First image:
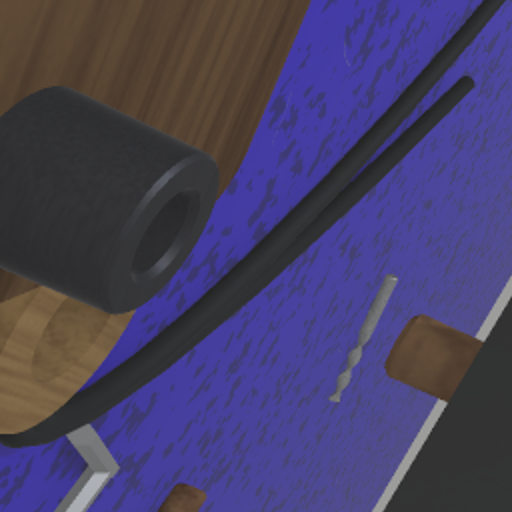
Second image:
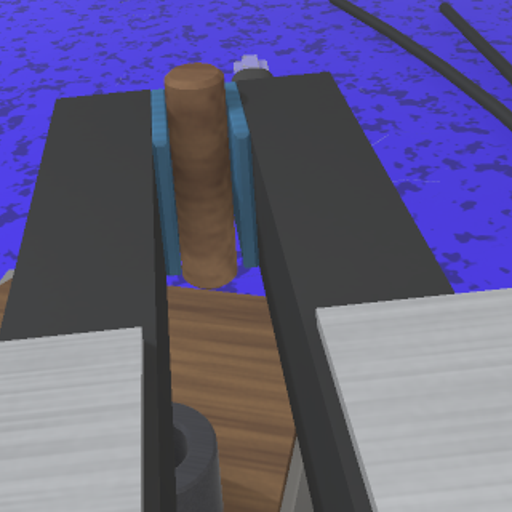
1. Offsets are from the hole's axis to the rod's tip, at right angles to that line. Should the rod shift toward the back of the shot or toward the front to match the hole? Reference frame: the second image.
Toward the front

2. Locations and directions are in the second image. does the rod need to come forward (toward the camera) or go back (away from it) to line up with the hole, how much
forward, 9.2 mm

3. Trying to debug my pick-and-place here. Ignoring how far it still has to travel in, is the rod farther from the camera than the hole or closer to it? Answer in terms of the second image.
Farther

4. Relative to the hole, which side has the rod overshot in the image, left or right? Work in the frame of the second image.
Right

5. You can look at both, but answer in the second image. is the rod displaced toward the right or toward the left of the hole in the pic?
toward the right
